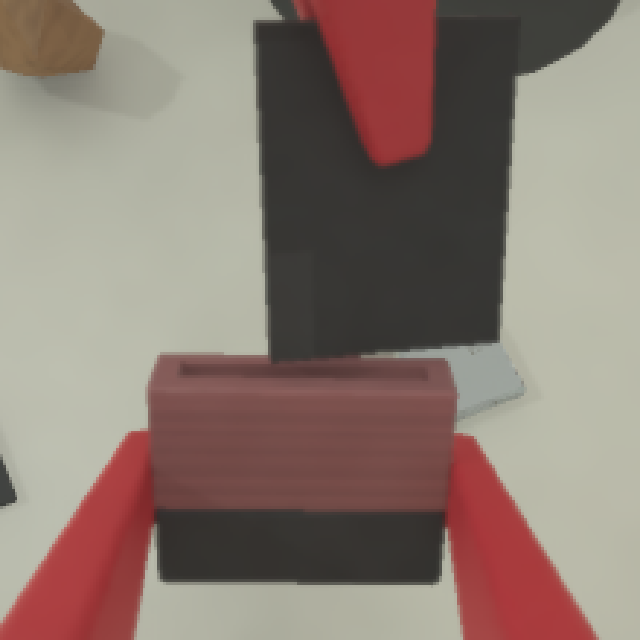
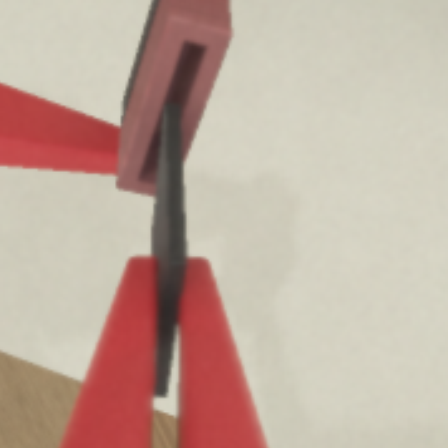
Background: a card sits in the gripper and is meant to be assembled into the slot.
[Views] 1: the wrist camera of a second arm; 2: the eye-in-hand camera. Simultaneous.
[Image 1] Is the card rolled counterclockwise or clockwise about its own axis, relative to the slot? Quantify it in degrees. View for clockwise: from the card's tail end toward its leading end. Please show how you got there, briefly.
Across its leading end, its midline runs from [269, 360] to [496, 340]
Matched to the slot, that would run from [268, 352] to [501, 347]
So it's rolled about 10° counterclockwise
Answer: Counterclockwise, 10 degrees
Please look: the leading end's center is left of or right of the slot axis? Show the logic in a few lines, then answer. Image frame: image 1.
Leading end at [385, 350], slot at [303, 371]
Gap along the axis ≈ 1.9 mm
Pushed straight in, it lands at [384, 366]
Its miss has a component of 80.5 px right
Scale that way ≈ 9.75 px/mm
Offset = 80.5 / 9.75 = 8.3 mm
Answer: Right
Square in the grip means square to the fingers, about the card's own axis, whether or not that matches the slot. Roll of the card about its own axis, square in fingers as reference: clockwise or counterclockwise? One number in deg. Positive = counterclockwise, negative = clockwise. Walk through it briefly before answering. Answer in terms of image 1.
Across its leading end, its midline runs from [269, 360] to [496, 340]
Square in the fingers, that would run from [270, 364] to [493, 336]
So it's rolled about 5° clockwise
Answer: -5
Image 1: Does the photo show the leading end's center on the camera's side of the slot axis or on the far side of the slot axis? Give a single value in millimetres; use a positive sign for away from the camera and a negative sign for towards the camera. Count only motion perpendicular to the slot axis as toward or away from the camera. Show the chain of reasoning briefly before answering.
Image 1: leading end at [385, 350], slot at [303, 371]
Image 2: leading end at [164, 172], slot at [170, 117]
Let g be the gap along the axis, d the offset away from image 1's camera, and s the offset to the right in image 1
s ≈ 8.3 mm
In image 1 it looks 2.3 mm out along the axis: 0.91 g + 0.42 d - 0.02 s = 2.3
In image 2 it looks -0.7 mm across the axis (right is positive): 0.95 d - 0.3 s = -0.7
Solving: g = 1.8 mm, d = 1.9 mm
Answer: 1.9
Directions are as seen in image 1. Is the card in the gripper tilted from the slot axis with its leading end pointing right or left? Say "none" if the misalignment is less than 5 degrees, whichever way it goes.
none
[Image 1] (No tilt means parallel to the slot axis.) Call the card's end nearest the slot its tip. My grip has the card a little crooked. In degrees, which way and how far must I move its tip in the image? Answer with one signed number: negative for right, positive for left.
2°
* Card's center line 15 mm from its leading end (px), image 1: [386, 206]
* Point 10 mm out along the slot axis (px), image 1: [304, 278]
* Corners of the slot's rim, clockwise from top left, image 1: [180, 362], [425, 366], [428, 380], [177, 376]
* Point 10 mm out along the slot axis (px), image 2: [169, 162]
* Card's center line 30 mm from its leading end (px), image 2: [167, 323]
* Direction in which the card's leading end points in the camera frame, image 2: [-0.06, -0.67, 0.74]
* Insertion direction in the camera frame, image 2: [-0.03, -0.69, 0.72]
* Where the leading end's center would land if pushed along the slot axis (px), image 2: [164, 164]
